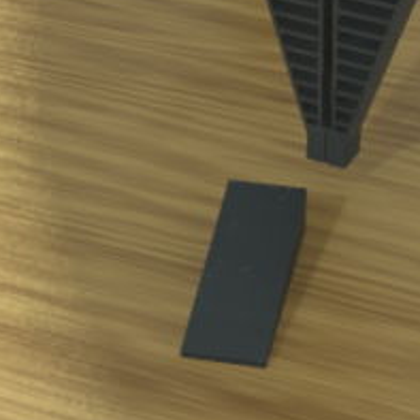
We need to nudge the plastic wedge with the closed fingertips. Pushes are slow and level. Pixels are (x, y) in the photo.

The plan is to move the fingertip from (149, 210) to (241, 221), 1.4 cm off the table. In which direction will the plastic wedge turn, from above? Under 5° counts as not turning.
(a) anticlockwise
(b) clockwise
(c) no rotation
b
